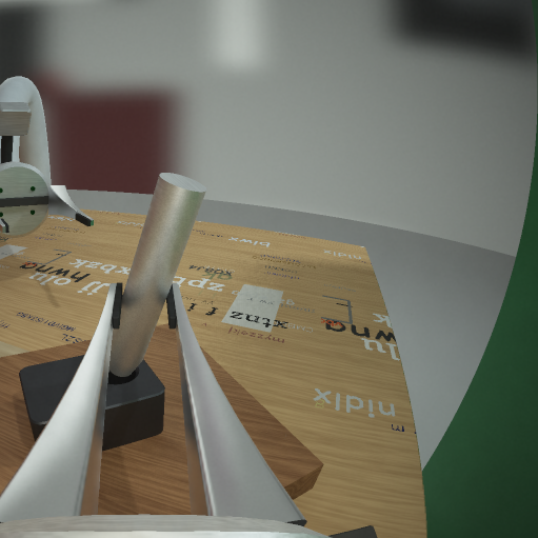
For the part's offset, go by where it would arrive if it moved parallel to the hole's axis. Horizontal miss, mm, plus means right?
2.0 mm
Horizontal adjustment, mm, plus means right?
-2.0 mm
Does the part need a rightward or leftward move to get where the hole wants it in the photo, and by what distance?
Leftward, 2.0 mm
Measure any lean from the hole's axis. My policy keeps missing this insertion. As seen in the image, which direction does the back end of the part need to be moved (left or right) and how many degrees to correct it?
Left, 15 degrees
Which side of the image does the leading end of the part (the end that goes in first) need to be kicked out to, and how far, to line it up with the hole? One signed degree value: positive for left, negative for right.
-15°
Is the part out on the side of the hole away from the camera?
No
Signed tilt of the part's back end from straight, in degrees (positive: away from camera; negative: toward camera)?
-11°
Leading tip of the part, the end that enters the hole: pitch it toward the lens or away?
Toward the lens
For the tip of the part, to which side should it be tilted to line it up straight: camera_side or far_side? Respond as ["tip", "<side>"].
["tip", "camera_side"]
